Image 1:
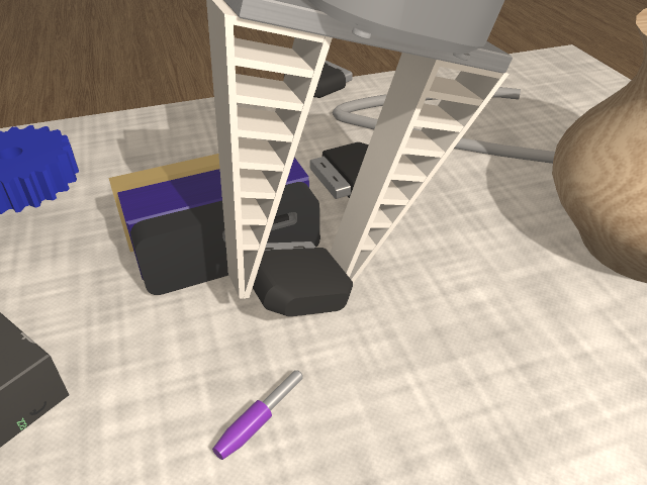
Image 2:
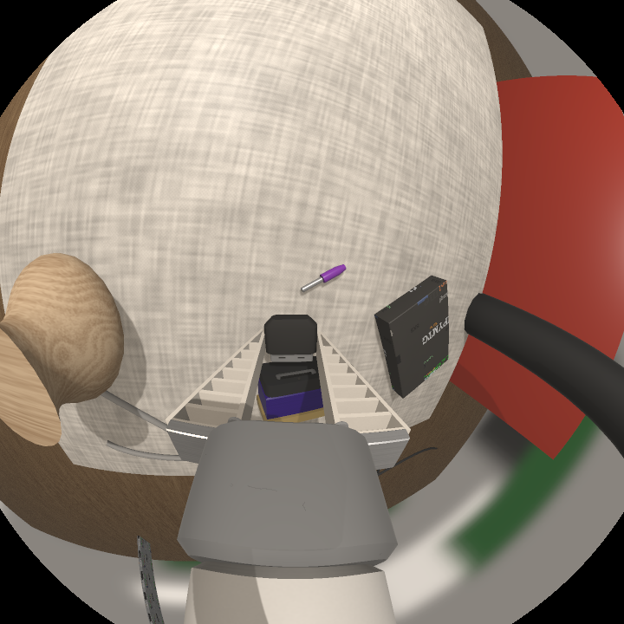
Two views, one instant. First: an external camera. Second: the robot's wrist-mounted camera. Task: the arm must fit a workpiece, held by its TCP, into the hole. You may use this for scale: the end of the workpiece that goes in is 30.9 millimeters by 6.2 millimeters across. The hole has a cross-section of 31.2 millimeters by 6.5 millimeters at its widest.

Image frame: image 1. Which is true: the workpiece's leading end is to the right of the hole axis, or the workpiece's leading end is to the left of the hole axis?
right

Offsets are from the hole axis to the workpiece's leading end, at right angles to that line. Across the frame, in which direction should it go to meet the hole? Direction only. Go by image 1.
left

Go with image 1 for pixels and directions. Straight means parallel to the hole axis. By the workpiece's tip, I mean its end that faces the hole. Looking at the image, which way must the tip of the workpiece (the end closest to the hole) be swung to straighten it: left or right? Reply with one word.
right

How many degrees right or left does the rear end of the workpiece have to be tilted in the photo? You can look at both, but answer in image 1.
4.1° left.

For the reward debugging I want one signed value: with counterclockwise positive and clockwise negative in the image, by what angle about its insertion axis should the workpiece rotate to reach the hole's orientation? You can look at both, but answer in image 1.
19.5°

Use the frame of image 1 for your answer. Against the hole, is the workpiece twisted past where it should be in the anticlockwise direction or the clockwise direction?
clockwise

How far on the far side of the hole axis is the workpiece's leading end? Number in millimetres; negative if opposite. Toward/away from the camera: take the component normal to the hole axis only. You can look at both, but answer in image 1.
4.4

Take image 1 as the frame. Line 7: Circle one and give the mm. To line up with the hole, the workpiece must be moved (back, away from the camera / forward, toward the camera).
Forward, toward the camera, 4.4 mm
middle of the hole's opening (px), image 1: (260, 227)
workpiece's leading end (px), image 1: (277, 248)
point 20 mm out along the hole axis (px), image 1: (277, 257)
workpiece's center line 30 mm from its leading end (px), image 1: (312, 297)
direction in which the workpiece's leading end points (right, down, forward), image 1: [-0.47, -0.56, 0.68]
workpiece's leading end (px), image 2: (291, 359)
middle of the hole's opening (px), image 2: (296, 374)
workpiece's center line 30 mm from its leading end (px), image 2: (290, 322)
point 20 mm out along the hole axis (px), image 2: (297, 351)
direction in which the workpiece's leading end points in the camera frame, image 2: [-0.02, 0.93, 0.38]
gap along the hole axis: 11.3 mm
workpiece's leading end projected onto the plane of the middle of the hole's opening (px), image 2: (291, 371)
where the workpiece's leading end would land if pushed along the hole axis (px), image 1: (268, 232)
